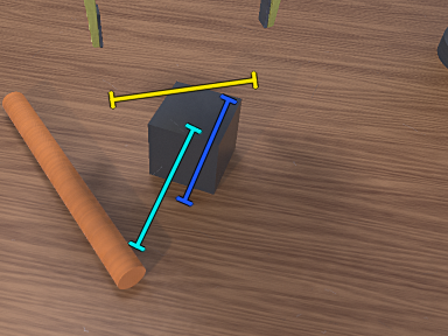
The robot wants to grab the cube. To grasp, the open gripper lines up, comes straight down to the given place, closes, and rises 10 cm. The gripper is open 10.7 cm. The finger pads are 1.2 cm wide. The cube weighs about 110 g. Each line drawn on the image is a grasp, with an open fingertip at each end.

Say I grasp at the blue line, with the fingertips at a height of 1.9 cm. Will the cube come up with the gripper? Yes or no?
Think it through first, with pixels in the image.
Open fingertips: (184, 201) and (228, 99)
Way in: clear.
The fingers overlap it by 3.0 cm from their tips.
Width at the pads: 4.8 cm
Once gripped, the pads press on it head-on.
Weight: about 110 g
Center of mass: (194, 137), 1.0 cm horizontally from the middle of where it's gripped
The pads can hold that.
Answer: Yes
